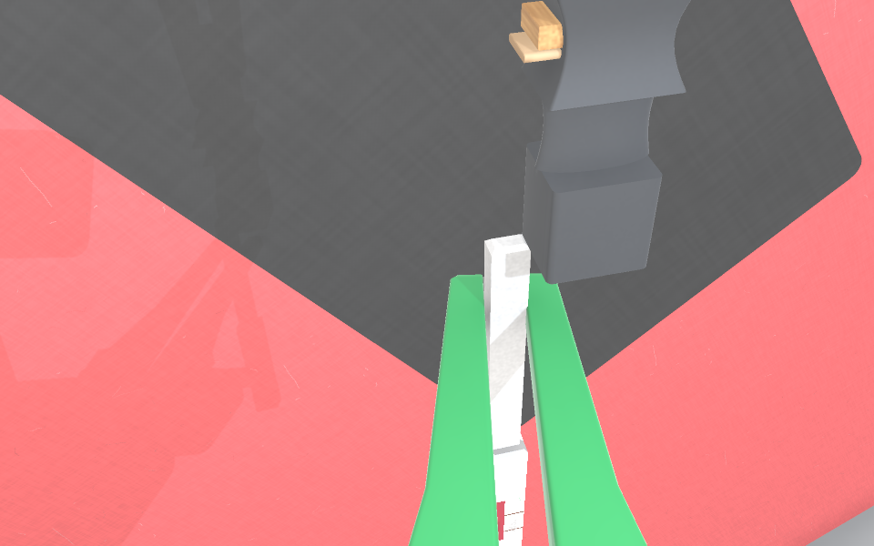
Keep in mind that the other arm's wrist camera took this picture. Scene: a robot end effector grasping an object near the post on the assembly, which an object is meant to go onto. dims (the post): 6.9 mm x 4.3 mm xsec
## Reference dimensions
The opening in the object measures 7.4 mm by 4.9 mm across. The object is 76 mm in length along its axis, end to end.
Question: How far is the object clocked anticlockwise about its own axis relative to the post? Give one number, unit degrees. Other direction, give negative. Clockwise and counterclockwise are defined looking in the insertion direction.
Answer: -1
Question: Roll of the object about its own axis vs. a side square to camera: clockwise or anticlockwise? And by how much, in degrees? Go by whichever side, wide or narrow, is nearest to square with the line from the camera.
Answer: Anticlockwise, 24 degrees
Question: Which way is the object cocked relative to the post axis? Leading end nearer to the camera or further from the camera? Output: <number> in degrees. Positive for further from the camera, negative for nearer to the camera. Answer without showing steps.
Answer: 0
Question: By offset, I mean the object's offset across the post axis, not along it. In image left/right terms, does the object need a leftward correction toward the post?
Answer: Yes
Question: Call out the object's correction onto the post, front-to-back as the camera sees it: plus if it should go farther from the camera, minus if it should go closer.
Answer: +2.1 mm
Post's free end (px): [507, 241]
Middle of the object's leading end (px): [582, 250]
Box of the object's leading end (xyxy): [520, 217, 648, 286]
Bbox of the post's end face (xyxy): [490, 234, 524, 248]
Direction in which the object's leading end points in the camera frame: [0.03, 0.76, 0.65]
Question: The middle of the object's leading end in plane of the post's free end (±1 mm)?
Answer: Yes
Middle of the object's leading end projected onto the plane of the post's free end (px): [582, 253]
